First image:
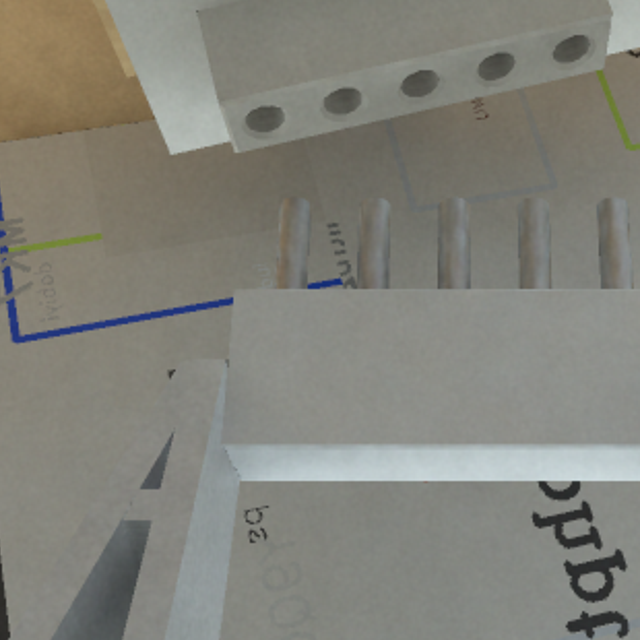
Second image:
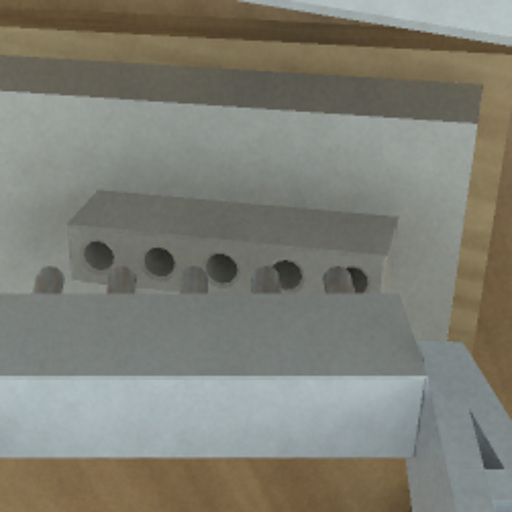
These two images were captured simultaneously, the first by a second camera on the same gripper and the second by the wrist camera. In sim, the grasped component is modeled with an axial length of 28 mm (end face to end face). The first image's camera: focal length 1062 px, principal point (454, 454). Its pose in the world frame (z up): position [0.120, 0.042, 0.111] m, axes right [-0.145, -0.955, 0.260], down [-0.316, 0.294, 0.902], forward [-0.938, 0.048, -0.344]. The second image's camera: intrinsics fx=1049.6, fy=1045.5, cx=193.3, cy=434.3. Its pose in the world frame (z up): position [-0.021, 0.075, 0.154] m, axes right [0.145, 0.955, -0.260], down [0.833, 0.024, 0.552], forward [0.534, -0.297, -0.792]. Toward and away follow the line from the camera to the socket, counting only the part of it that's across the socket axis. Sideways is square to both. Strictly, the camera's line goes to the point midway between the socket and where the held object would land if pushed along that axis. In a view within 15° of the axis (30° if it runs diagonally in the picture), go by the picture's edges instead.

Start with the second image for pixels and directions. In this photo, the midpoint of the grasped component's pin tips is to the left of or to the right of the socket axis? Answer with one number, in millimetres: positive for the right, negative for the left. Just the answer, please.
-2.2
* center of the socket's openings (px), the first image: (421, 87)
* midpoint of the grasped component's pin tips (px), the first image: (454, 206)
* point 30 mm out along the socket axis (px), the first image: (503, 344)
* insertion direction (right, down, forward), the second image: [0.26, -0.55, 0.79]
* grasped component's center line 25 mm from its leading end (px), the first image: (454, 435)
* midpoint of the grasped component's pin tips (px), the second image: (193, 278)
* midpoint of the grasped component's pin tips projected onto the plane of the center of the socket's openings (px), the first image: (425, 115)
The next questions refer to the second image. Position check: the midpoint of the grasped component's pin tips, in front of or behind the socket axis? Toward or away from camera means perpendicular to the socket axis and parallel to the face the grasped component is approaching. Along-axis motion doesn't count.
in front
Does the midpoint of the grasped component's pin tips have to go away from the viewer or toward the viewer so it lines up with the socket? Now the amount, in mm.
away, 3.8 mm
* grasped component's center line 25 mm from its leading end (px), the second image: (193, 401)
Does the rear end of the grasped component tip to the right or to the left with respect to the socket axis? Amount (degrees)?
right, 14°
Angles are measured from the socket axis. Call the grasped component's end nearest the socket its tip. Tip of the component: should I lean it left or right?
Right.
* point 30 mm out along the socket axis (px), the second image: (148, 397)
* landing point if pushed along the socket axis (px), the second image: (218, 237)
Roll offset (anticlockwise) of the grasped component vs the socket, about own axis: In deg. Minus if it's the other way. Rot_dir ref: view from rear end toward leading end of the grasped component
-1
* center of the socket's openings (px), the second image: (220, 270)
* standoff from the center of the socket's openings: 11.6 mm
